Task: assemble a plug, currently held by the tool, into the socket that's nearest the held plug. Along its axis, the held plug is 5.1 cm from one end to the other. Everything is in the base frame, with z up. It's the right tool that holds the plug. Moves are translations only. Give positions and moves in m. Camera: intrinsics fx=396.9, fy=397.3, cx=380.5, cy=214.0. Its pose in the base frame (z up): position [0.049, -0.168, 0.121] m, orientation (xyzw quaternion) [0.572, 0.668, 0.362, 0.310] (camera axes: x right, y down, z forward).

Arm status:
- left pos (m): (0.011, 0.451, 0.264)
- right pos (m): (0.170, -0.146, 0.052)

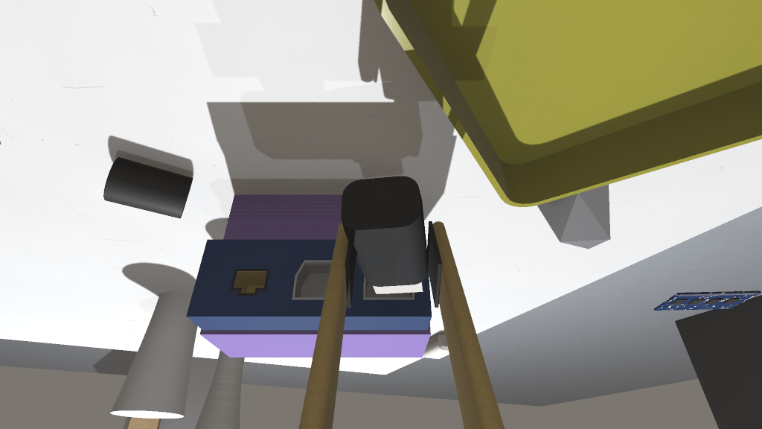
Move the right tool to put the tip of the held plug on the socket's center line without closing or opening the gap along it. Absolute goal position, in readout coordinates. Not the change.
(0.171, -0.150, 0.051)
